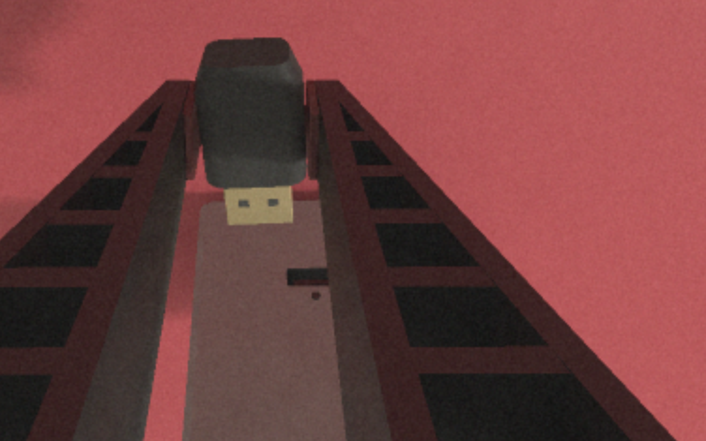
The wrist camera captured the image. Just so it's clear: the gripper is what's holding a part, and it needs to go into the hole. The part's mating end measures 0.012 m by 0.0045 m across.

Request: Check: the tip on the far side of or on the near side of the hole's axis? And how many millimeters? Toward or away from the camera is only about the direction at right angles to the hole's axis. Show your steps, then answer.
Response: Tip at (260,215), hole at (314,276)
Gap along the axis ≈ 34.0 mm
Pushed straight in, it lands at (263,325)
Its miss has a component of 49.5 px to the near side
Scale that way ≈ 3.79 px/mm
Offset = 49.5 / 3.79 = 13.1 mm
Final answer: near side, 13.1 mm
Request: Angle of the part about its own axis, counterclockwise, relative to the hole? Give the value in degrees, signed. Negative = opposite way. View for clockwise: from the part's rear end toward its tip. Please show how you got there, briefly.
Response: Across its tip, its midline runs from (228,216) to (292,214)
Matched to the hole, that would run from (228,216) to (292,214)
So it's rolled about 0°
Final answer: 0
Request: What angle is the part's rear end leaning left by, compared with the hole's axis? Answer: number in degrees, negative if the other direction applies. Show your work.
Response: Tip at (260,215)
30 mm back along its center line: (249,89)
If it were straight, that would be at (256,88)
The difference has a component of 7.1 px left
At about 6.14 px/mm, that's 7.1 / 6.14 = 1.2 mm
Its rear end leans asin(1.2 / 30) = 2° that way, so its tip points right
Final answer: 2
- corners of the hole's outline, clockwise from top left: (286,268), (341,267), (343,285), (287,286)
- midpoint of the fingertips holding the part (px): (252,111)
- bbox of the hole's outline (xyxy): [286, 267, 343, 286]
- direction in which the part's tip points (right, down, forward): [0.06, 0.79, 0.62]
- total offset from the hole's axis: 17.1 mm
